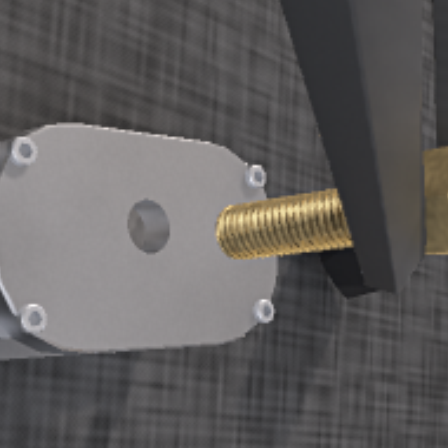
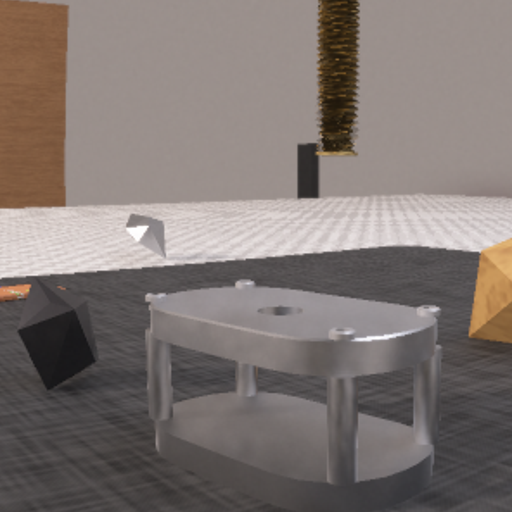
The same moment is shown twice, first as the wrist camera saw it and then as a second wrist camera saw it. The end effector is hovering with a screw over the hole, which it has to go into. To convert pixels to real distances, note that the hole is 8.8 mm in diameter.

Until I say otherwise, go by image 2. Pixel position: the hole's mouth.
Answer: (280, 310)
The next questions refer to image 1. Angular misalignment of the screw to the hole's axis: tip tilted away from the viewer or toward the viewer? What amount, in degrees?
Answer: 0.4° away
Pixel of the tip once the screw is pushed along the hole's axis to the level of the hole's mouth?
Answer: (101, 252)
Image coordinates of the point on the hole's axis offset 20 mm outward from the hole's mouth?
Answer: (237, 212)
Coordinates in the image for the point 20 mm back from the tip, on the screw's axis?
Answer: (343, 217)
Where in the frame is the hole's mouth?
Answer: (149, 226)
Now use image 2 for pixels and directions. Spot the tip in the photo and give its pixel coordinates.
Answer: (337, 155)
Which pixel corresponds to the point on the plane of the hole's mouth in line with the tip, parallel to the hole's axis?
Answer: (336, 314)
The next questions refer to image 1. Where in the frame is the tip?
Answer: (234, 232)
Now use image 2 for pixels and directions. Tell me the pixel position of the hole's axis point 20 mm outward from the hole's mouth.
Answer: (280, 203)
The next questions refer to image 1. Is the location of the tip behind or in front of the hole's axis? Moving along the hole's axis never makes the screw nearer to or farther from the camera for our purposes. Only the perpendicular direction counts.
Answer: in front
